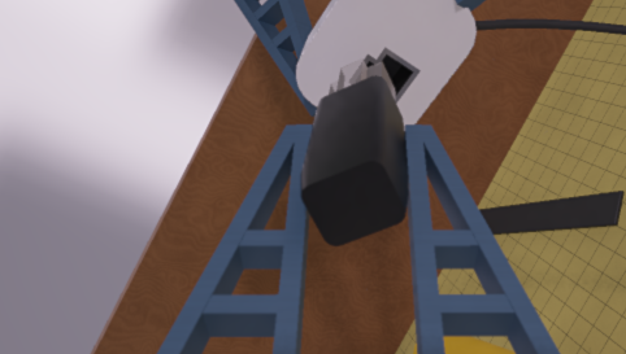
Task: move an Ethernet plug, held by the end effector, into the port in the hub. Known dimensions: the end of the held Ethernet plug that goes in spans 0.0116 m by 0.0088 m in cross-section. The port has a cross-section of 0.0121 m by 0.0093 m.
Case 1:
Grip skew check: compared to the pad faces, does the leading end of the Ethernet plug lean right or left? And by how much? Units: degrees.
2° right
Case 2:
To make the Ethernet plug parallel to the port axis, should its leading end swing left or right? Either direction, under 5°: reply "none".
none
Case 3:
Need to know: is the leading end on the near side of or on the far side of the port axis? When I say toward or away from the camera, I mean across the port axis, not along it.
Near side
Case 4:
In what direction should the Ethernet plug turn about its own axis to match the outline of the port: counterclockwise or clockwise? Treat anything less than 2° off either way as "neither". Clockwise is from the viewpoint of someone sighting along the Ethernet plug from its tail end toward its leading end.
Counterclockwise
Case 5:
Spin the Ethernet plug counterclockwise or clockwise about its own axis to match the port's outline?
Counterclockwise
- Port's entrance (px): (384, 85)
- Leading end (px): (362, 86)
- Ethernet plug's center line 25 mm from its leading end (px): (359, 133)
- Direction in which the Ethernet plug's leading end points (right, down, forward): [0.02, -0.43, 0.90]
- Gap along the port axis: 5.8 mm
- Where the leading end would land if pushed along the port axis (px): (363, 77)
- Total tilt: 0°
